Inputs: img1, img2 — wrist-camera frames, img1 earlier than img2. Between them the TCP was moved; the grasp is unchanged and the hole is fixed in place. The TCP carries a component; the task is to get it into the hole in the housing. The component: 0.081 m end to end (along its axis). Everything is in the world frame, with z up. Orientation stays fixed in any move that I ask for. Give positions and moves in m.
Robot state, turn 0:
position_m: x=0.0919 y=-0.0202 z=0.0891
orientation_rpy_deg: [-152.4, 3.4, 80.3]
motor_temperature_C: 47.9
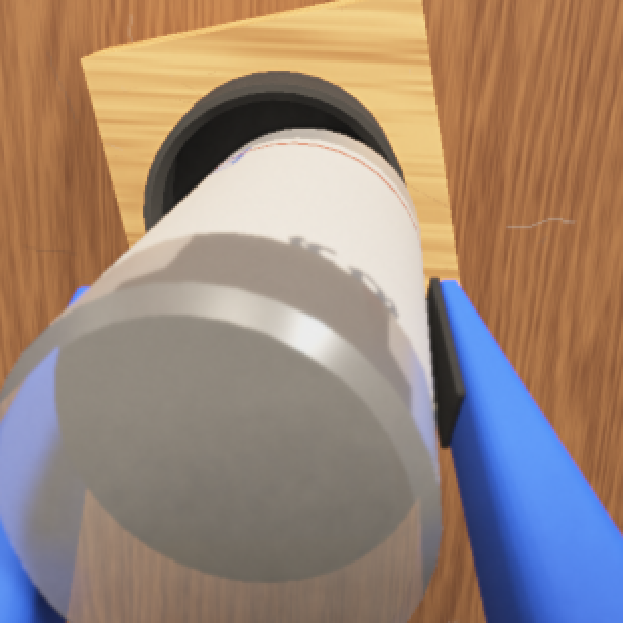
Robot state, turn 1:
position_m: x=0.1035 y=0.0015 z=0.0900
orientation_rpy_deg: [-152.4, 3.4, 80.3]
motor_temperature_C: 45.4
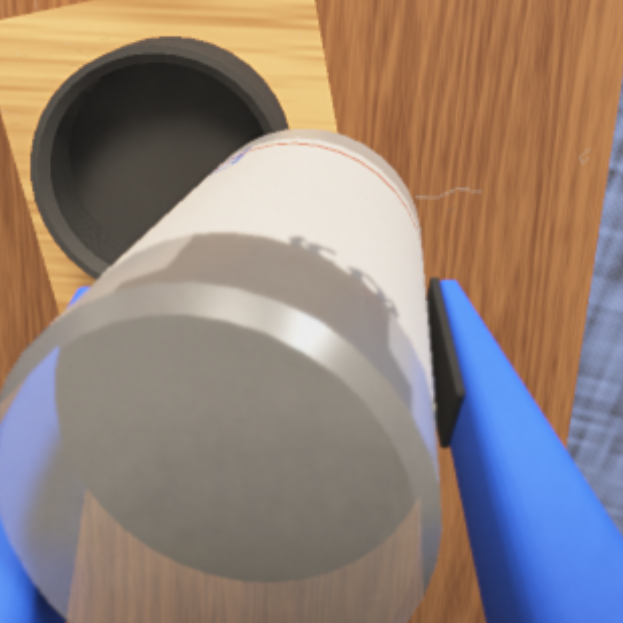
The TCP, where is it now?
x=0.1035 y=0.0015 z=0.0900

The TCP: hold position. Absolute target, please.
x=0.1035 y=0.0015 z=0.0900

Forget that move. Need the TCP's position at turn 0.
x=0.0919 y=-0.0202 z=0.0891
